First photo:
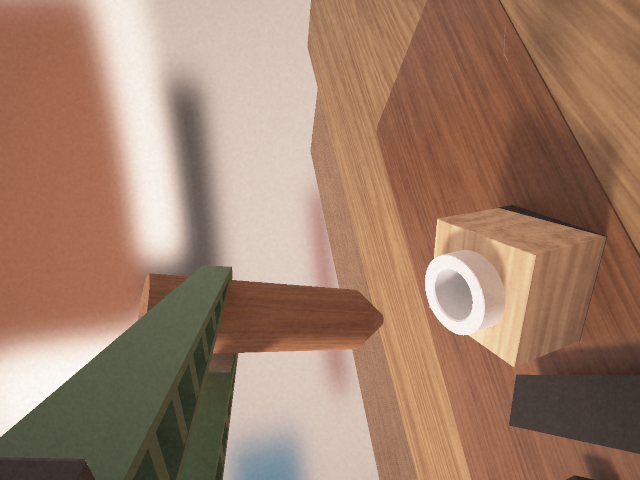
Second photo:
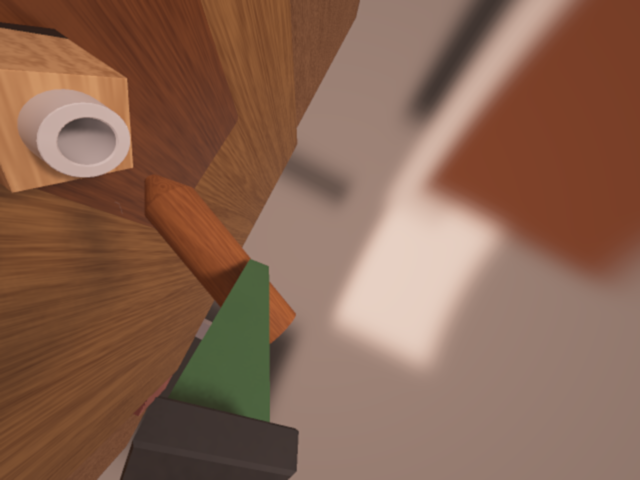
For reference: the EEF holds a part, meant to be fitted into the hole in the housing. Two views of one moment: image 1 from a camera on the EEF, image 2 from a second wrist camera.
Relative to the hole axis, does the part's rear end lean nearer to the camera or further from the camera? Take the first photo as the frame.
nearer
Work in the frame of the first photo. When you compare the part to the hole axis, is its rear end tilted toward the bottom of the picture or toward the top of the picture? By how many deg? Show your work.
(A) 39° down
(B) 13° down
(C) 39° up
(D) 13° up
Tip at (378, 319)
50 mm back along its center line: (285, 317)
If it were straight, that would be at (279, 347)
The difference has a component of 27.2 px toward the top of the picture
At about 2.43 px/mm, that's 27.2 / 2.43 = 11.2 mm
Its rear end leans asin(11.2 / 50) = 13° that way, so its tip points toward the bottom of the picture
Final answer: D
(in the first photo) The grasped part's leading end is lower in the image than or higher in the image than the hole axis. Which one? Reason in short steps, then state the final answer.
Tip at (378, 319), hole at (451, 294)
Gap along the axis ≈ 43.6 mm
Pushed straight in, it lands at (448, 299)
Its miss has a component of 4.3 px toward the bottom of the picture
Scale that way ≈ 1.96 px/mm
Offset = 4.3 / 1.96 = 2.2 mm
Final answer: lower
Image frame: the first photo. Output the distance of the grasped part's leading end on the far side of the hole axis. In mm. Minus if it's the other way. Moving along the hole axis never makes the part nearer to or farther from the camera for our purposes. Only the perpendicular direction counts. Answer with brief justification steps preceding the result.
The first photo: tip at (378, 319), hole at (451, 294)
The second photo: tip at (151, 178), hole at (90, 143)
Let g be the gap along the axis, d the offset away from the first photo's camera, and s the offset downward in the first photo
s ≈ 2.2 mm
In the first photo it looks 35.9 mm out along the axis: 0.77 g + 0.63 d = 35.9
In the second photo it looks -3.6 mm across the axis (down is positive): -1.0 d - 0.05 s = -3.6
Solving: g = 43.8 mm, d = 3.5 mm
Final answer: 3.5
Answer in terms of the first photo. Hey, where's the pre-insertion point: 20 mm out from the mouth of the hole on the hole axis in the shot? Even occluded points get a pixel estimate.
(420, 303)
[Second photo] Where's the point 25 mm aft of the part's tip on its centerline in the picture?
(182, 216)
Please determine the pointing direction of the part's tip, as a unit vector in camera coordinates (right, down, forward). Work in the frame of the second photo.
[-0.63, -0.78, -0.03]
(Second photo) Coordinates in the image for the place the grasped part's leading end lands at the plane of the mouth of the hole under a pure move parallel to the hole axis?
(92, 136)
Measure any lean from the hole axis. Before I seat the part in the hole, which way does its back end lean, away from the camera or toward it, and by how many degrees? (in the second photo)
Away from the camera, by 12 degrees.
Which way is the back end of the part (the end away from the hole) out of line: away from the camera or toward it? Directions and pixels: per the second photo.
Away from the camera
